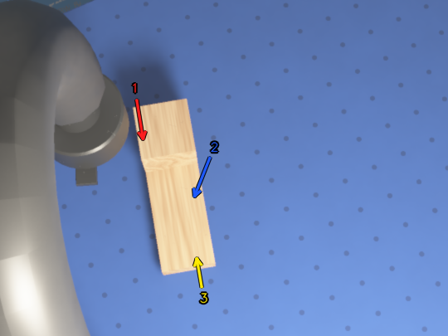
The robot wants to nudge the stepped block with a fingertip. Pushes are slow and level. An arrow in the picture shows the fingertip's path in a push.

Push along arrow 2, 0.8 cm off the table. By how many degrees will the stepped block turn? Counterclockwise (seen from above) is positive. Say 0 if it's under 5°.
-10

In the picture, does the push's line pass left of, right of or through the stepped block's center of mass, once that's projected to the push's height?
Right of it

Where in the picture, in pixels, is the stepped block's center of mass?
(171, 168)
